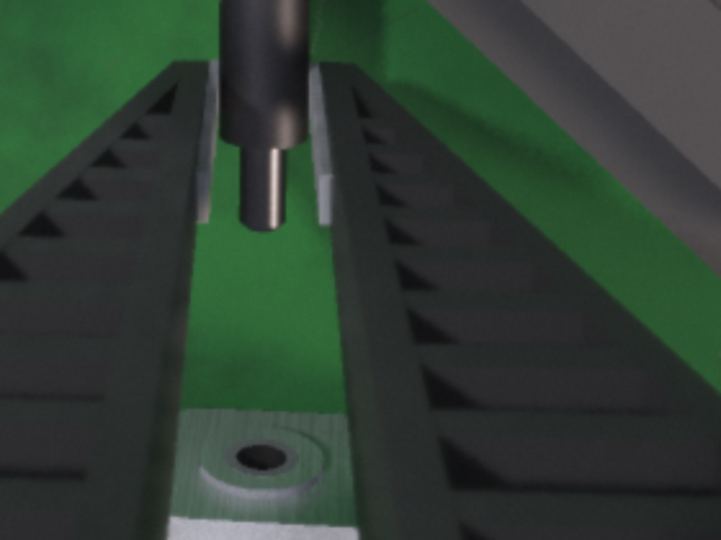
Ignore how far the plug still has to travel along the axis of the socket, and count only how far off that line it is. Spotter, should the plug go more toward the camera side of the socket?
No

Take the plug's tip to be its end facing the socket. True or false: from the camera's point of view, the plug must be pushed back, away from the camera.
True
